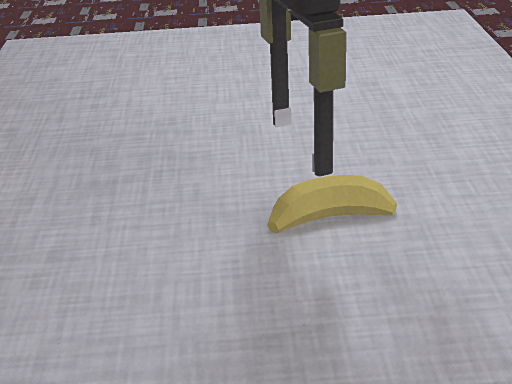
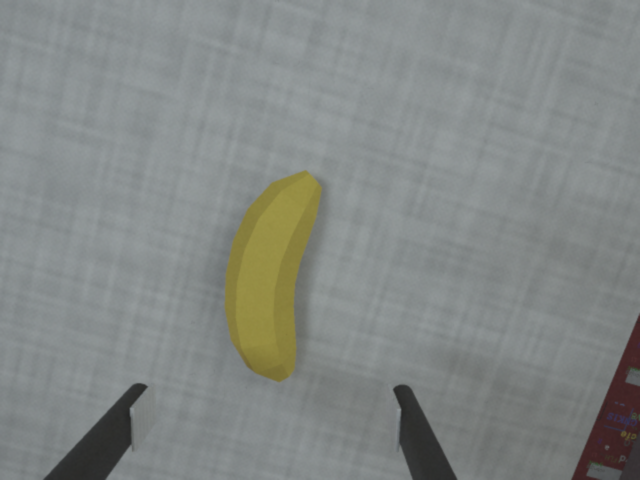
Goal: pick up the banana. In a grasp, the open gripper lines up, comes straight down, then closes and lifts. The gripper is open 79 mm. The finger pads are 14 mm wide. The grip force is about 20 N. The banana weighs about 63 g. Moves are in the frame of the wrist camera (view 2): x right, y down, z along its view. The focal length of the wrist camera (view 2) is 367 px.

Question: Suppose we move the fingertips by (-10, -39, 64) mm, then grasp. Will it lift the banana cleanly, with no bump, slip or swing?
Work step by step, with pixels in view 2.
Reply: Open fingertips: (191, 271) and (343, 273)
Their height above the table: 8 mm
Way in: clear.
The fingers overlap it by 23 mm from their tips.
Width at the pads: 36 mm
Once gripped, the pads press on it about 5° from head-on.
Weight: about 63 g
Center of mass: (268, 279), 4 mm horizontally from the middle of where it's gripped
The pads can hold that.
Answer: Yes

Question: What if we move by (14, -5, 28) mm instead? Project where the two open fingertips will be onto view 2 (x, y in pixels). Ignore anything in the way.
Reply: (219, 360) and (407, 361)

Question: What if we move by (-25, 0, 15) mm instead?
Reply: (107, 384) and (313, 385)

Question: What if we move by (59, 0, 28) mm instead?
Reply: (327, 372) and (513, 373)

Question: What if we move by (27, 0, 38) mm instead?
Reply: (255, 364) and (431, 365)
